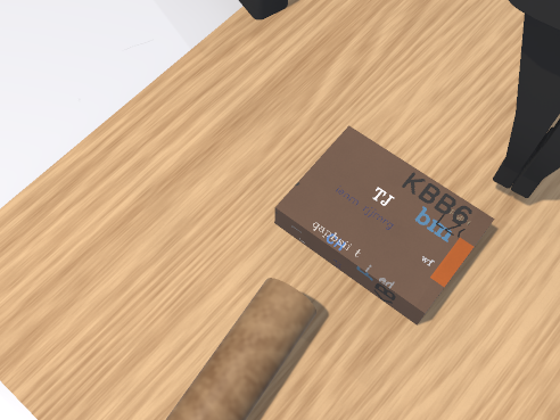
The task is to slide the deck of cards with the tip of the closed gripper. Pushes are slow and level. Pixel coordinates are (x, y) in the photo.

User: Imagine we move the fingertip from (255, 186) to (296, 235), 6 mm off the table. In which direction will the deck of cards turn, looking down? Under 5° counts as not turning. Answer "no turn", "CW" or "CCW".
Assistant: CCW
